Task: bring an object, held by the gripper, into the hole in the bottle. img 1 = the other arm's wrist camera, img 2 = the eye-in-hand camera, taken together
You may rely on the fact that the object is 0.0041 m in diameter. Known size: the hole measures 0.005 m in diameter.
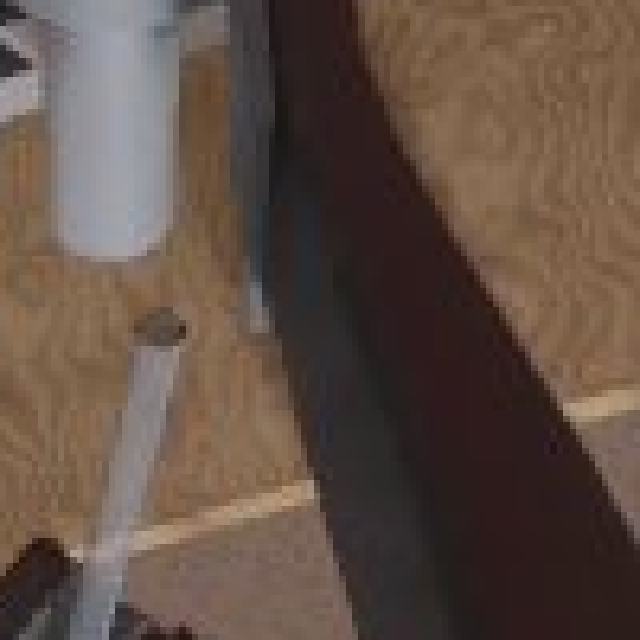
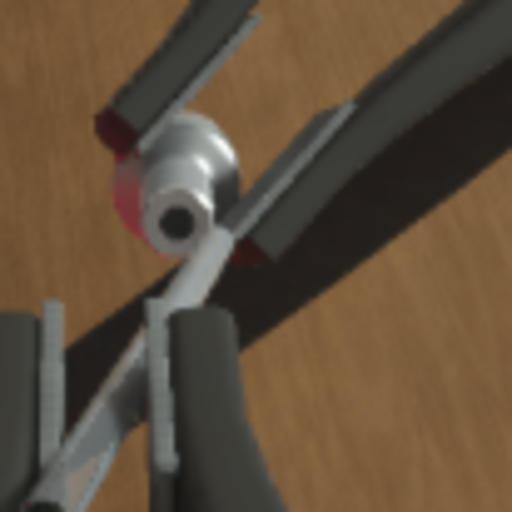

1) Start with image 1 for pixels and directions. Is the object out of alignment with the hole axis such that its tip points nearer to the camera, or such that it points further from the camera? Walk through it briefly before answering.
Tip at x=160, y=327
50 mm back along its center line: x=103, y=567
If it were straight, that would be at x=152, y=611
The difference has a component of 41.2 px further from the camera
At about 9.28 px/mm, that's 41.2 / 9.28 = 4.4 mm
Its tail end leans asin(4.4 / 50) = 5° that way, so its tip points nearer to the camera
Answer: Nearer
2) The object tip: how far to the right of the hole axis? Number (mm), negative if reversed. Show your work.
Tip at x=160, y=327, hole at x=110, y=210
Gap along the axis ≈ 12.0 mm
Pushed straight in, it lands at x=162, y=243
Its miss has a component of 52.9 px to the right
Scale that way ≈ 12.61 px/mm
Offset = 52.9 / 12.61 = 4.2 mm
Answer: 4.2
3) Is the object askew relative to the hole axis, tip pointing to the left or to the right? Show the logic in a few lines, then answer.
Tip at x=160, y=327
50 mm back along its center line: x=103, y=567
If it were straight, that would be at x=152, y=611
The difference has a component of 49.6 px to the left
At about 10.19 px/mm, that's 49.6 / 10.19 = 4.9 mm
Its tail end leans asin(4.9 / 50) = 6° that way, so its tip points to the right
Answer: Right
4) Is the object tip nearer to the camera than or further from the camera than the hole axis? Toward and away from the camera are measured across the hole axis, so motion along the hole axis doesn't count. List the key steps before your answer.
Tip at x=160, y=327, hole at x=110, y=210
Gap along the axis ≈ 12.0 mm
Pushed straight in, it lands at x=162, y=243
Its miss has a component of 32.2 px nearer to the camera
Scale that way ≈ 10.29 px/mm
Offset = 32.2 / 10.29 = 3.1 mm
Answer: Nearer
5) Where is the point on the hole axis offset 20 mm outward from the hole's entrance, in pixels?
x=110, y=347
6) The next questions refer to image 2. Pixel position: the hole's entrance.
x=177, y=223
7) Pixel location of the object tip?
x=217, y=242
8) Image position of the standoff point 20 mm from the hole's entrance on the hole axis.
x=178, y=249
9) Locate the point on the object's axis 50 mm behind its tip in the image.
x=167, y=324
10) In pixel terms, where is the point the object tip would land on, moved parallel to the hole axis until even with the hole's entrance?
x=215, y=227
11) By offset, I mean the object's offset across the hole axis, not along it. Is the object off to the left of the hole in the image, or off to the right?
It's off to the right.
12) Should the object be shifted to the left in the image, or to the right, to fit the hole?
It should be shifted to the left.
